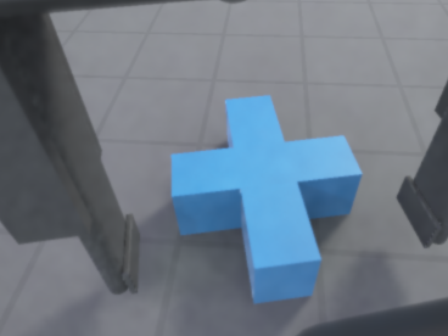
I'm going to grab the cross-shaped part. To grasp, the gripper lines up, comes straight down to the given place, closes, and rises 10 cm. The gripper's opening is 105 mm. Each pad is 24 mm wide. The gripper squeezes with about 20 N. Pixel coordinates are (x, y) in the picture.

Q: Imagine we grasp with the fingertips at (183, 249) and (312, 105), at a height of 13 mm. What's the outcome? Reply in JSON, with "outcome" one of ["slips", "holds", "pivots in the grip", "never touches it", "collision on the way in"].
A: {"outcome": "holds"}
